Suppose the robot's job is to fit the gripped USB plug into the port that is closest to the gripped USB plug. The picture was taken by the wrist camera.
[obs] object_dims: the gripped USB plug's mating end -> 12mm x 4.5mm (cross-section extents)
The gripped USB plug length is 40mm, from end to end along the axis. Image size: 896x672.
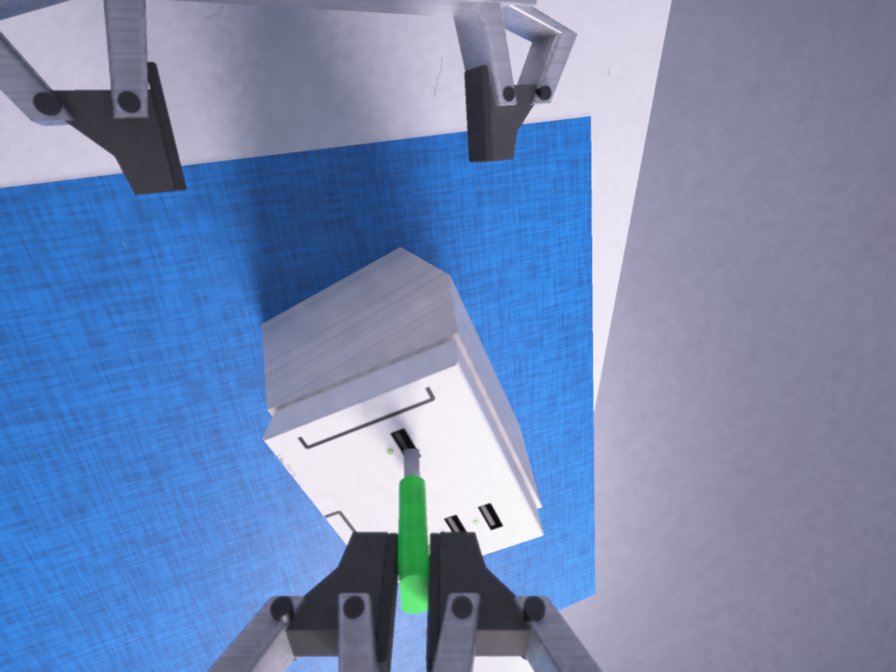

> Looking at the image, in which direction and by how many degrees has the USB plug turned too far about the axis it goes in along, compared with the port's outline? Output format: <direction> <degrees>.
clockwise 23

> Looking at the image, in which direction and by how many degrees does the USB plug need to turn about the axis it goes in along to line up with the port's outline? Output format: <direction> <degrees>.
counterclockwise 23

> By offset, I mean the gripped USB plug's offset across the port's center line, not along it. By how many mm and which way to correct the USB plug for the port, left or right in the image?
2 mm left

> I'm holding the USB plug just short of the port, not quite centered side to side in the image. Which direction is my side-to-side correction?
Leftward.

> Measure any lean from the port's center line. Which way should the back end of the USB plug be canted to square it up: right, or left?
It should be canted left.

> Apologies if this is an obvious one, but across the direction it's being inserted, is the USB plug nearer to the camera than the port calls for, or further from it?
further

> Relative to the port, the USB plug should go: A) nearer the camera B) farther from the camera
A

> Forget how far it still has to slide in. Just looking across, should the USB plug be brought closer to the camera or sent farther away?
closer

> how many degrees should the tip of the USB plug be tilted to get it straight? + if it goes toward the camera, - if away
-6°
